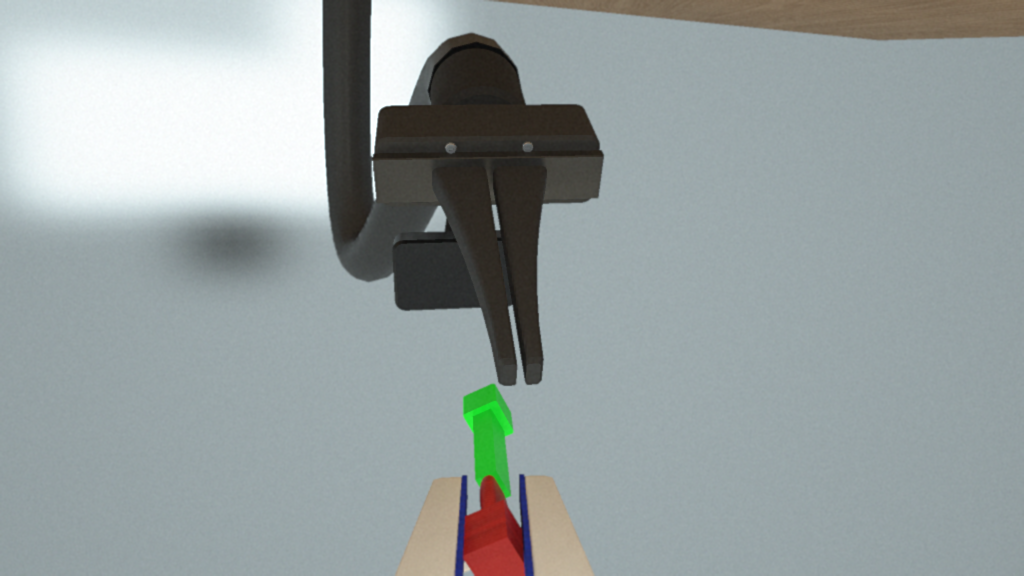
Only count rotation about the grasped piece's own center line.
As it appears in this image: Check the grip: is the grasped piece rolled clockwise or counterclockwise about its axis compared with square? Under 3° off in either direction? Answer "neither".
counterclockwise
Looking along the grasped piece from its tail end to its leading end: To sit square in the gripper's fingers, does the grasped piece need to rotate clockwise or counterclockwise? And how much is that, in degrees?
clockwise, 25.3°
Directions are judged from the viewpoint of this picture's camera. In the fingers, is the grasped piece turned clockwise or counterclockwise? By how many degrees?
counterclockwise, 25.3°
